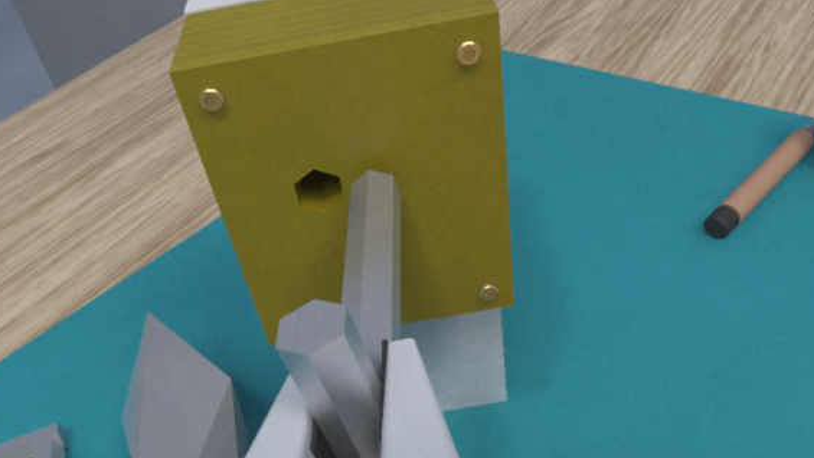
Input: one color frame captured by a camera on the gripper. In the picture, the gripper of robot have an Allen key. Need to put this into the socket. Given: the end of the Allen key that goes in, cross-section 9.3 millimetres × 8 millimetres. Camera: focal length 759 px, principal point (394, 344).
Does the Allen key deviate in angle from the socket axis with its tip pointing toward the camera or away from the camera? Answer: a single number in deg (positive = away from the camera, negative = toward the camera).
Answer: -1

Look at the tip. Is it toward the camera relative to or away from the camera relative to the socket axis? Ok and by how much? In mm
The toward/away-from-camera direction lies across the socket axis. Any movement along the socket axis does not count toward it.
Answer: Toward, 1.5 mm

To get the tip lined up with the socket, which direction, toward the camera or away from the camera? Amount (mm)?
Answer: Away, 1.5 mm

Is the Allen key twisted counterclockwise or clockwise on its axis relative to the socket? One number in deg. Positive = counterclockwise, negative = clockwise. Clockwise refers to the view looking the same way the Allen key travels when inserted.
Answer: 8

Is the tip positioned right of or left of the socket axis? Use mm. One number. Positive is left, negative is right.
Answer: -10.5

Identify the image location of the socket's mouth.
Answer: (319, 192)

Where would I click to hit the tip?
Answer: (376, 189)

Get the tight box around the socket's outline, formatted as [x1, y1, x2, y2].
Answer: [294, 170, 343, 213]

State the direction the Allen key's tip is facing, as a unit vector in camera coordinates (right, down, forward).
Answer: [0.01, -0.70, 0.71]

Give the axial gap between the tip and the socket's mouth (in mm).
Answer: 2.6 mm

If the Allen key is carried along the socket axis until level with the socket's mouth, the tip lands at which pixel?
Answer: (375, 181)

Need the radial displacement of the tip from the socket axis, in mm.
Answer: 10.6 mm
